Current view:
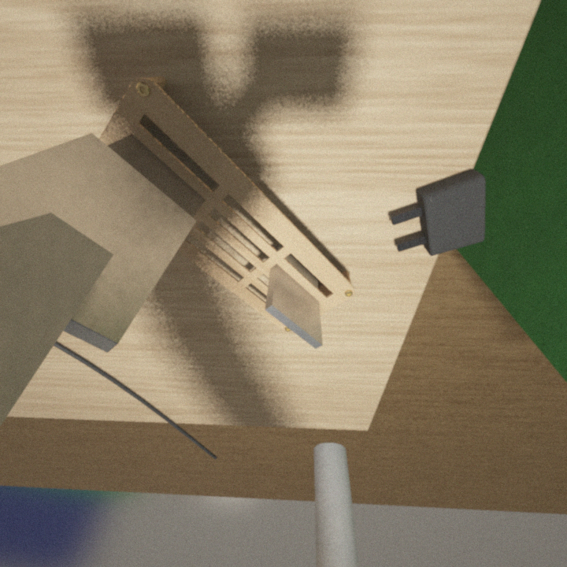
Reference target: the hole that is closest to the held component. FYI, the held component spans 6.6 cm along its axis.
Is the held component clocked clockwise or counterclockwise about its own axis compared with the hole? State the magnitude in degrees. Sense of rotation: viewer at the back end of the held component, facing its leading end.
0°
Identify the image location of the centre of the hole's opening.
[181, 156]
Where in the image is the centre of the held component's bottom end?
[145, 185]
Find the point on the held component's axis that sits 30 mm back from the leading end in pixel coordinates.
[103, 219]
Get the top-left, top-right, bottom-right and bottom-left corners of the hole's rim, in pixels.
[144, 113], [219, 185], [212, 192], [137, 123]
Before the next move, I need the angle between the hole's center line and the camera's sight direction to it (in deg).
26°
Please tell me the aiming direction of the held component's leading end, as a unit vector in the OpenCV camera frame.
[0.05, -0.63, 0.77]
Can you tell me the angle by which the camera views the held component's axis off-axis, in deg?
34°
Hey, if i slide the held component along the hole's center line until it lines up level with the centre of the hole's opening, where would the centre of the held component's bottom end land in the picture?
[181, 156]
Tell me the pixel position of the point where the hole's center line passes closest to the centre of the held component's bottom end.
[145, 185]
